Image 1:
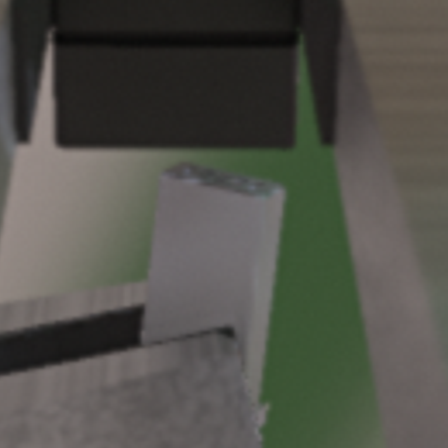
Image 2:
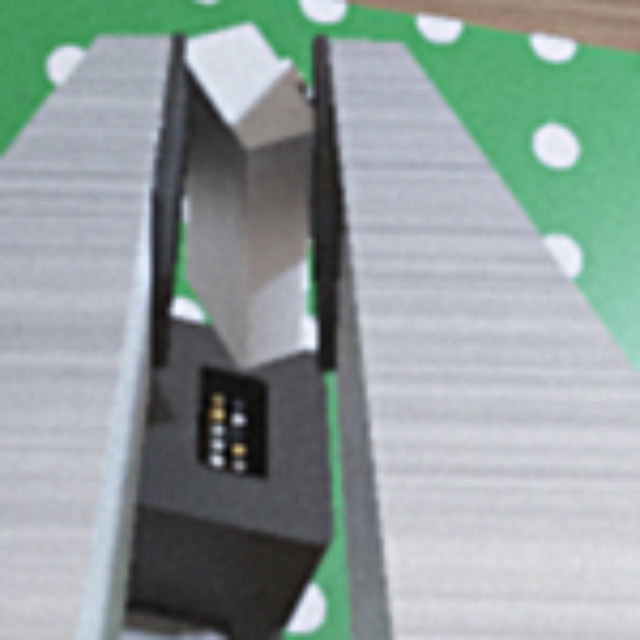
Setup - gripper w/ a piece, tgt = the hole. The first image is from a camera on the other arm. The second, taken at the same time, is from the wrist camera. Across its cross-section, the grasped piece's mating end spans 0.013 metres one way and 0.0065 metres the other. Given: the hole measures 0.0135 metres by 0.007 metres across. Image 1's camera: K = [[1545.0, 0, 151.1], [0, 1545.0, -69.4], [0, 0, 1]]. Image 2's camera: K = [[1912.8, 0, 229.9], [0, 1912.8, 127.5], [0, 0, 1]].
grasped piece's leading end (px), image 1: (222, 178)
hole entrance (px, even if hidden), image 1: (175, 103)
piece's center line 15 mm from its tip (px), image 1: (207, 306)
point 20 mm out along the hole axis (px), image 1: (174, 253)
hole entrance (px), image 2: (233, 421)
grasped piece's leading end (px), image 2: (243, 313)
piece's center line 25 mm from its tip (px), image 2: (248, 111)
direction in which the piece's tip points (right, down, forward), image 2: [-0.01, 0.75, 0.67]
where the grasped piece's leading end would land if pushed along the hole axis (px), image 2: (216, 377)
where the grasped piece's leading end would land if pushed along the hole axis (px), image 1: (224, 112)
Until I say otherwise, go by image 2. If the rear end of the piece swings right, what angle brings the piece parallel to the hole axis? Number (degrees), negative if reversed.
14
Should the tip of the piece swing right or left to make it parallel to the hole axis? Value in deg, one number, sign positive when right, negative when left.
-14
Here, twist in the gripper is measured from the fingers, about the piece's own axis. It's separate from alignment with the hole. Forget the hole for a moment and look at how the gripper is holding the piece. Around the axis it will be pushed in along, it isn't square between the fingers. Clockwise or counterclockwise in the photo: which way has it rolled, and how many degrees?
counterclockwise, 25 degrees
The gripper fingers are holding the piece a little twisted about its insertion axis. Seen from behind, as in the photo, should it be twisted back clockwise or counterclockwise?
Clockwise
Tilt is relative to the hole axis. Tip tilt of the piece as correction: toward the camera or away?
As correction, the tip should be tilted 11° toward the camera.
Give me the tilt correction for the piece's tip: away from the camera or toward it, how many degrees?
Toward the camera, 11°
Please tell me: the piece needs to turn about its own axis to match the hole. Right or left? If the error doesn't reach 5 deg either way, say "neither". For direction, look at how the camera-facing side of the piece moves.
left
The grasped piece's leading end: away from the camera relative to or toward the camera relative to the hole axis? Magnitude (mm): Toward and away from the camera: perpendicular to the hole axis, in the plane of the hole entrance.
away, 4.7 mm
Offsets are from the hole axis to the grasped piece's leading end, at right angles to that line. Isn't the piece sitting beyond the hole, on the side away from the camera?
Yes
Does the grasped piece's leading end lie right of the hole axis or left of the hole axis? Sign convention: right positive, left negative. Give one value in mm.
-3.1
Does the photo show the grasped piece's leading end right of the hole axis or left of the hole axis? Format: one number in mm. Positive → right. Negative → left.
-3.1
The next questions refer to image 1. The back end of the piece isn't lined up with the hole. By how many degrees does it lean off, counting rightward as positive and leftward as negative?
-6°
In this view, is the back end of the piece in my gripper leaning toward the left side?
Yes
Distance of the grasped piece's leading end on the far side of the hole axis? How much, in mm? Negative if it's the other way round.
-1.6
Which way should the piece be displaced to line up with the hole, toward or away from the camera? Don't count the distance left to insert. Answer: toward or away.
away
